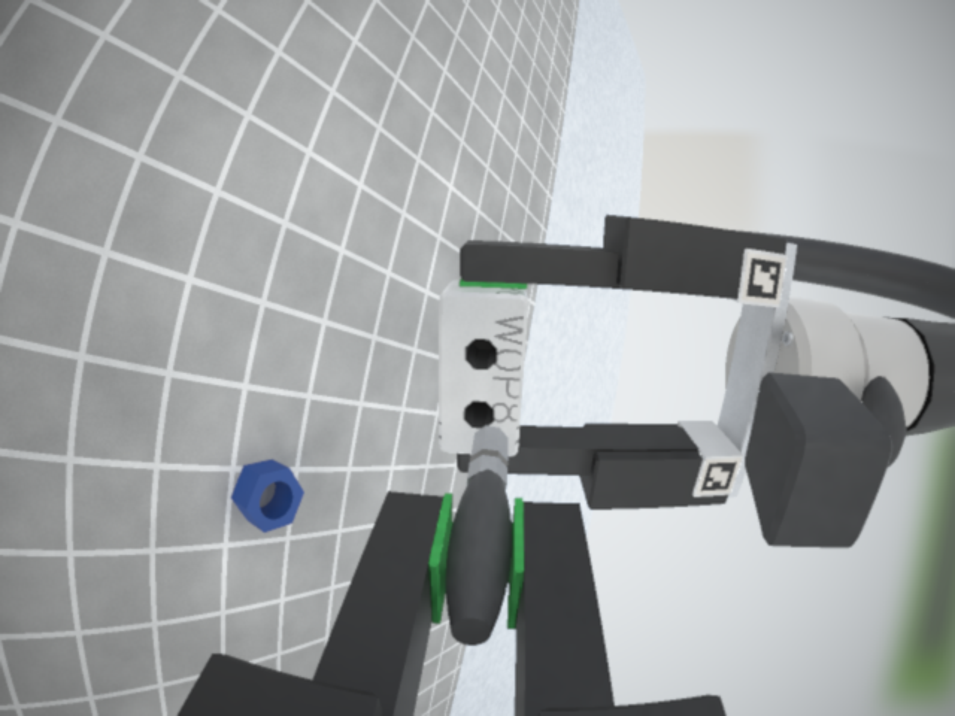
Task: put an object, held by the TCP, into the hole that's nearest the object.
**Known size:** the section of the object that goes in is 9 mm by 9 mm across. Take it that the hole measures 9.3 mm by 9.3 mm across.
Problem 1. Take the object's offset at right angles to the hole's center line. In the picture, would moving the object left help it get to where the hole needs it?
Yes

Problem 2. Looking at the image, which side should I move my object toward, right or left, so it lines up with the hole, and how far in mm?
Left, 4 mm
